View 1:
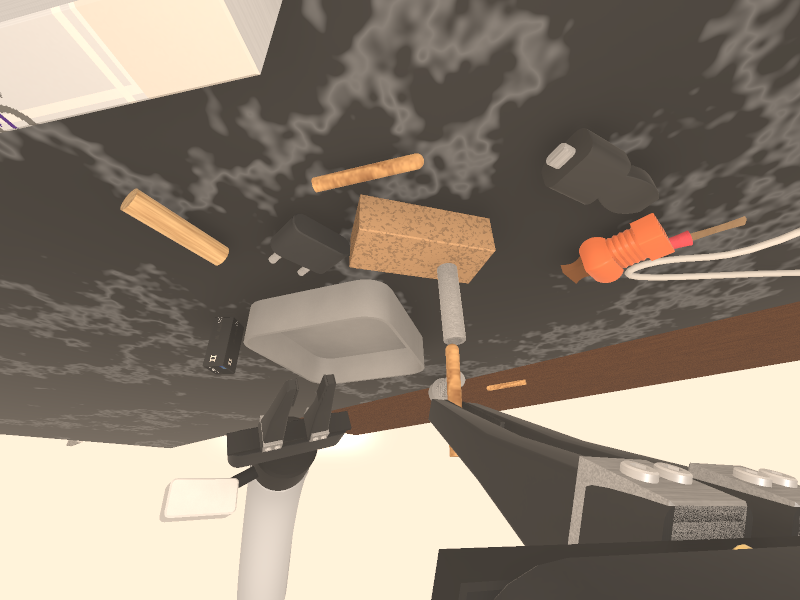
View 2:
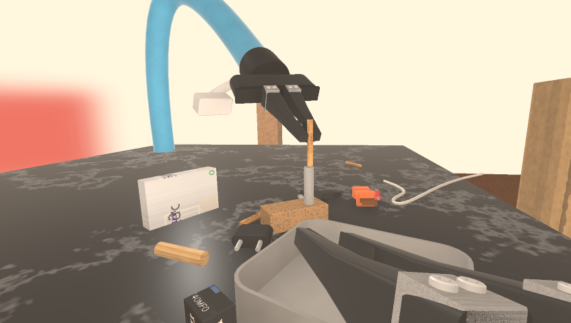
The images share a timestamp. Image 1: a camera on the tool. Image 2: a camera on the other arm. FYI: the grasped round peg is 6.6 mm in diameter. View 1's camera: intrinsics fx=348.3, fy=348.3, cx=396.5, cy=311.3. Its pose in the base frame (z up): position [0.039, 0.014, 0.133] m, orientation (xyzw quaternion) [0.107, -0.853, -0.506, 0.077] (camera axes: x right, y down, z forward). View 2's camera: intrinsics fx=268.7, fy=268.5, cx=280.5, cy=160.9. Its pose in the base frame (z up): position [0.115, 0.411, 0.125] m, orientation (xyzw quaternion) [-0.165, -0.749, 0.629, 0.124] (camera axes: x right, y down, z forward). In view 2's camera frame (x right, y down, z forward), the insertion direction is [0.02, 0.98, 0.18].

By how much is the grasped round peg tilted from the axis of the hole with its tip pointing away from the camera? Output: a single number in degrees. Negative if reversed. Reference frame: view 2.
4
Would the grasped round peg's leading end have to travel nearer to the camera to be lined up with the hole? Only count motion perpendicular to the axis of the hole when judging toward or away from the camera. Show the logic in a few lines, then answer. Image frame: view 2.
View 2: tip at [310, 166], hole at [308, 166]
View 1: tip at [451, 344], hole at [454, 341]
Let g be the gap along the axis, d the offset away from view 2's camera, and s the offset to the right in view 2
s ≈ 1.6 mm
In view 2 it looks -0.4 mm out along the axis: 0.98 g + 0.2 d = -0.4
In view 1 it looks -1.6 mm across the axis (right is positive): 0.83 d + 0.56 s = -1.6
Solving: g = 0.2 mm, d = -3.0 mm
Final answer: no
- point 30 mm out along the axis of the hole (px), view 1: [461, 403]
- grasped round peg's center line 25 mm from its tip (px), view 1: [454, 395]
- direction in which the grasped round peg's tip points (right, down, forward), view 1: [0.02, -0.90, 0.44]
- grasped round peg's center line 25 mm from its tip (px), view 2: [310, 144]
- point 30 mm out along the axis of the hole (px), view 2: [308, 139]
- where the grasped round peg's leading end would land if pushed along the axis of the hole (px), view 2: [310, 167]
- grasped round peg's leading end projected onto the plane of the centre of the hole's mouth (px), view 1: [451, 343]
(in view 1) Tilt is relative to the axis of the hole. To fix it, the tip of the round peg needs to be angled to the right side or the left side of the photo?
It needs to be angled to the left side.
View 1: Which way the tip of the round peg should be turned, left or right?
It should be turned to the left.
